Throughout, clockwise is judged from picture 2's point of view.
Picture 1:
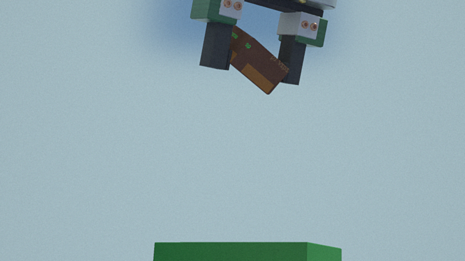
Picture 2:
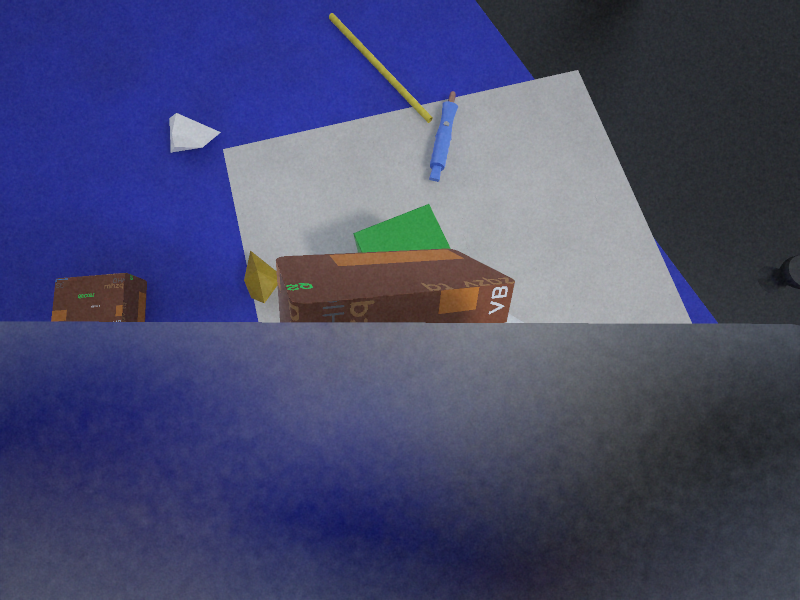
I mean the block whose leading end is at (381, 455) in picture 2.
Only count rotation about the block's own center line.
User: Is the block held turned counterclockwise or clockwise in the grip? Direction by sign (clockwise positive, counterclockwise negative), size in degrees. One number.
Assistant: -24
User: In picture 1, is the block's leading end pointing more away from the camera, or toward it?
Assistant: toward
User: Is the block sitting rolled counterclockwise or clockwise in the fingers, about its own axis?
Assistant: counterclockwise
